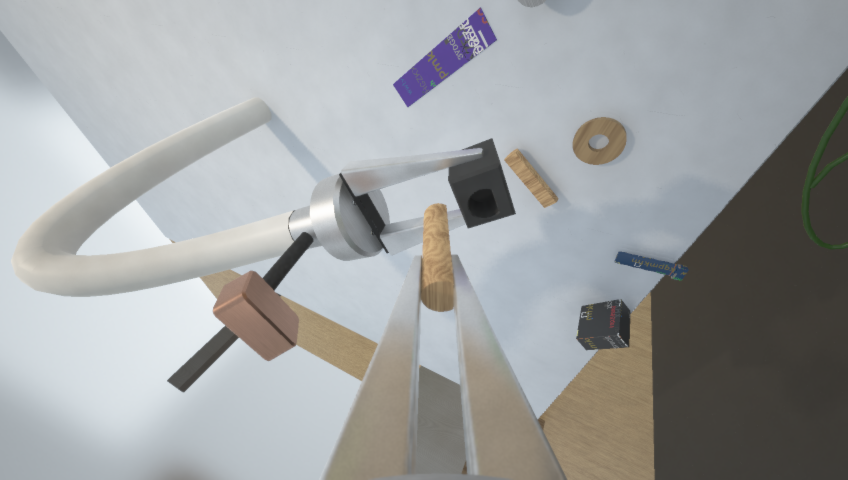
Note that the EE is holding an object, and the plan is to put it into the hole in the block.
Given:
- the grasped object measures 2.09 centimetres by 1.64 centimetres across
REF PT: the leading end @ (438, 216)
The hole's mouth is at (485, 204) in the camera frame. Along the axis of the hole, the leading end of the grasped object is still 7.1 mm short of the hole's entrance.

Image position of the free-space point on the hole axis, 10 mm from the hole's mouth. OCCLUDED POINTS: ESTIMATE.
(486, 211)

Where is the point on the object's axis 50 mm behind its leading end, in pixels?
(439, 257)

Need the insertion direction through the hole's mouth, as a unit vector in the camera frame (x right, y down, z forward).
[0.08, -0.57, 0.82]

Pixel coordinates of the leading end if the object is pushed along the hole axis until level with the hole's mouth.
(438, 211)

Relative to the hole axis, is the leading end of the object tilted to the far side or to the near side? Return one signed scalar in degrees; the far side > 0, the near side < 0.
1

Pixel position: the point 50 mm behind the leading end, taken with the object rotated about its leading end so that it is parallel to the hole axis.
(434, 259)

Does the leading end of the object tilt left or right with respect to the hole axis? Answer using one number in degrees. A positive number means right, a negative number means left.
-4

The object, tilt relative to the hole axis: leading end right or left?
left

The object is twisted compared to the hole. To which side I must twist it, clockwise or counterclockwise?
Counterclockwise

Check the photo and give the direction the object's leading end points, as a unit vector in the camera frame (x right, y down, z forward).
[0.02, -0.55, 0.83]

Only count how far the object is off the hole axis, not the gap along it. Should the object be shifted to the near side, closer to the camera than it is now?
Yes

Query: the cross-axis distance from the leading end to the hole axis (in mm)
34 mm

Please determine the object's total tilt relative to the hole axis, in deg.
4°
